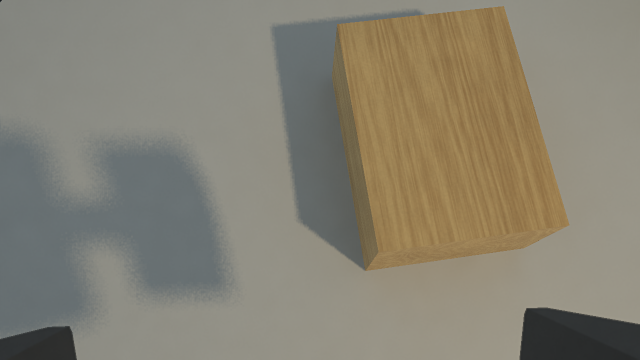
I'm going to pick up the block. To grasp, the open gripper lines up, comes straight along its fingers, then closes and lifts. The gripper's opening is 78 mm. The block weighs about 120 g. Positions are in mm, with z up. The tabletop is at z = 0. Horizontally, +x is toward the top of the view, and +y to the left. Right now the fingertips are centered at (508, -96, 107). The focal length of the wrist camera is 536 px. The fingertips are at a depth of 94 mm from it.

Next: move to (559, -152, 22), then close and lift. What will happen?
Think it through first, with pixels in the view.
Open fingertips: (351, 206) and (566, 199)
Their height above the table: 22 mm
Way in: clear.
The fingers overlap it by 24 mm from their tips.
Width at the pads: 65 mm
Once gripped, the pads press on it head-on.
Weight: about 120 g
Center of mass: (433, 140)
The pads can hold that.
Answer: It's held firmly, and lifts cleanly.

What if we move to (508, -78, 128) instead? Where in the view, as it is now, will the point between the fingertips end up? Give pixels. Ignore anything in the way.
(174, 345)
